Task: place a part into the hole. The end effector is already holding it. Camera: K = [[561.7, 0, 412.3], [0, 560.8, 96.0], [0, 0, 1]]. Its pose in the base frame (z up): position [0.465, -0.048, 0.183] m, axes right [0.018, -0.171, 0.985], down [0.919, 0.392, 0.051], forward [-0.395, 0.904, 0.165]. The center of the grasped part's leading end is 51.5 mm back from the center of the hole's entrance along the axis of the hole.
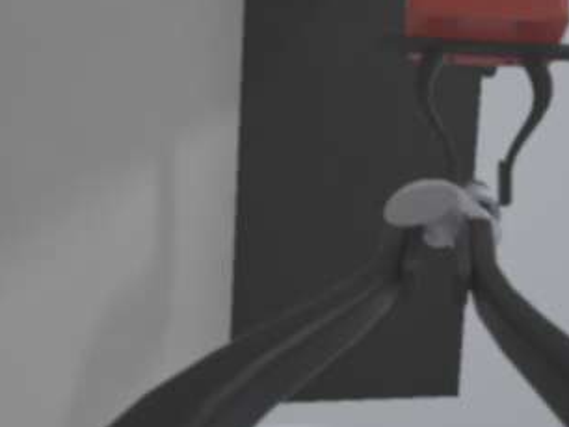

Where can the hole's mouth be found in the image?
(480, 215)
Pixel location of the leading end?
(485, 233)
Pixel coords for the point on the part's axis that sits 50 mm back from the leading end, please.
(472, 227)
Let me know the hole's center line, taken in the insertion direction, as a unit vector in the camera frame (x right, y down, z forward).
[0.06, 0.02, 1.00]
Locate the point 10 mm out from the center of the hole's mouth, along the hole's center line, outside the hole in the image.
(481, 219)
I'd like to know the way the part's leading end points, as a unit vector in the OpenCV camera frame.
[0.20, 0.27, 0.94]
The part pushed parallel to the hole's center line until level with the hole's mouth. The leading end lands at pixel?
(478, 208)
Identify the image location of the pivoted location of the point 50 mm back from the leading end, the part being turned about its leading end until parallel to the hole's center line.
(497, 273)
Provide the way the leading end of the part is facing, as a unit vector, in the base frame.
[-0.12, 0.92, 0.37]
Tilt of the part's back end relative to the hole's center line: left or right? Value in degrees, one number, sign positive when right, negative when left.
-8
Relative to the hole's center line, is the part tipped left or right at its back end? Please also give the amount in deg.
left, 8°
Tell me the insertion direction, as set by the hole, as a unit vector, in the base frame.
[-0.38, 0.90, 0.22]
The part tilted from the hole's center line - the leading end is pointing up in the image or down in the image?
down
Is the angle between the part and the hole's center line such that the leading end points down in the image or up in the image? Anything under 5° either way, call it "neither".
down
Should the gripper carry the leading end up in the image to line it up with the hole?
no
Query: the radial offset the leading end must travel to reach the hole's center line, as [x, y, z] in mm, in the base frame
[2.8, 0.9, 1.1]
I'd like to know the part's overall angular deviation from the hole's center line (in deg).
17°
